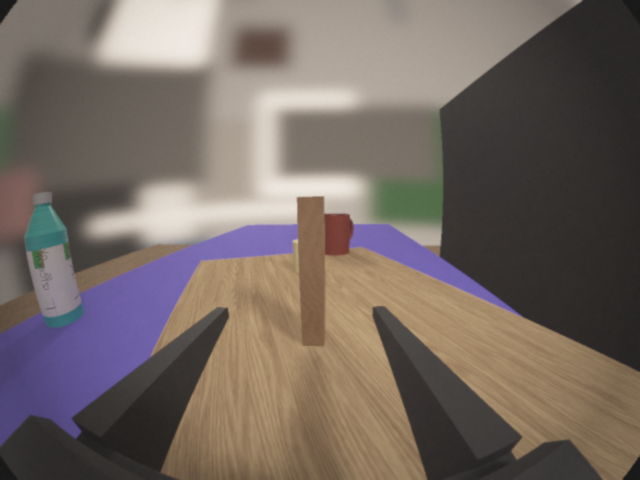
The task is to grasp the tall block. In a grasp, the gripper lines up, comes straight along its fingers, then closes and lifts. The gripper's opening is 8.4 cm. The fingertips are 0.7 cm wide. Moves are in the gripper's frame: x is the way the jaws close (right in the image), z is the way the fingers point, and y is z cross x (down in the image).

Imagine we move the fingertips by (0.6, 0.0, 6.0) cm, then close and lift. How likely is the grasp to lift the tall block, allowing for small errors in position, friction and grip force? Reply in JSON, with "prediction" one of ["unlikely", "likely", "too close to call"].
{"prediction": "likely"}
